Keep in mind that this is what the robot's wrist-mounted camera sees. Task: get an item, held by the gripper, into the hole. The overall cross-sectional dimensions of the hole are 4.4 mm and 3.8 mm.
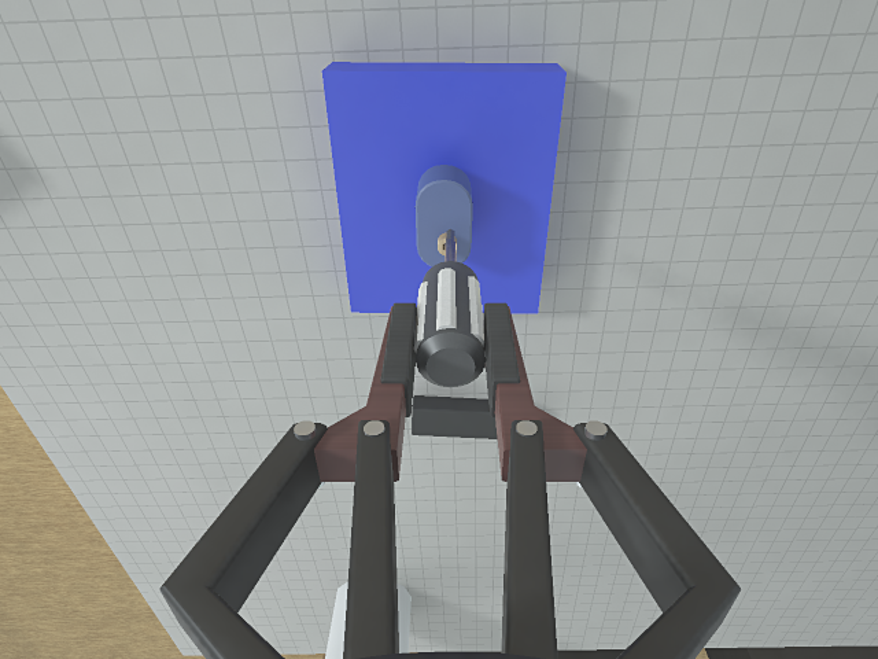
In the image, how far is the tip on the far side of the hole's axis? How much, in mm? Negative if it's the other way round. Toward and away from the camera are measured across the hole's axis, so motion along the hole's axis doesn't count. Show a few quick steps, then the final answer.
Tip at (450, 233), hole at (447, 247)
Gap along the axis ≈ 9.2 mm
Pushed straight in, it lands at (450, 223)
Its miss has a component of 23.4 px toward the camera
Scale that way ≈ 2.15 px/mm
Offset = 23.4 / 2.15 = 10.9 mm
Answer: -10.9
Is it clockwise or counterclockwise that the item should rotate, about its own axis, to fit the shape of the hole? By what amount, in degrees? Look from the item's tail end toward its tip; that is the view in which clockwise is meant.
Can't tell exactly from this view: somewhere between 19 degrees clockwise and 19 degrees counterclockwise. I'd look again from closer, or from another side.
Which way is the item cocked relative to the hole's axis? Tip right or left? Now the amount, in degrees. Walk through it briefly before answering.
Tip at (450, 233)
50 mm back along its center line: (450, 295)
If it were straight, that would be at (450, 295)
The difference has a component of 0.0 px right
At about 3.0 px/mm, that's 0.0 / 3.0 = 0.0 mm
Its tail end leans asin(0.0 / 50) = 0° that way
Answer: 0 degrees
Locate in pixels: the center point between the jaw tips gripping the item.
(450, 320)
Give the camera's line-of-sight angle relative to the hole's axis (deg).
26 degrees
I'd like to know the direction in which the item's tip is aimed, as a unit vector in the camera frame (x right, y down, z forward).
[0.00, -0.57, 0.82]
